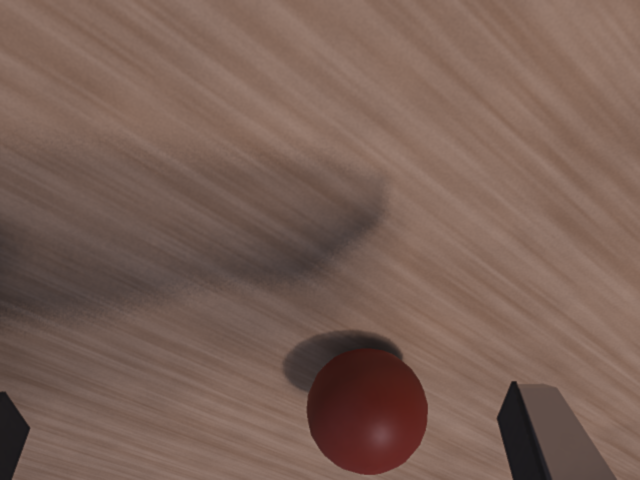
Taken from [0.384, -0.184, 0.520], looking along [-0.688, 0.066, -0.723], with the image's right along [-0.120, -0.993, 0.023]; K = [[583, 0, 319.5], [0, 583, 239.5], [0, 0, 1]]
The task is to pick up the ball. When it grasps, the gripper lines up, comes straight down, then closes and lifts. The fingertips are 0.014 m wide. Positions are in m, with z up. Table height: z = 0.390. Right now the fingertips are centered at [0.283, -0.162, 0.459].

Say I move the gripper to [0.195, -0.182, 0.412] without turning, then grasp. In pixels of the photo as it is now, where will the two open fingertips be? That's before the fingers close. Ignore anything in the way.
[236, 414] and [502, 409]

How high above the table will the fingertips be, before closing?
0.022 m

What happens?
It's held firmly, and lifts cleanly.
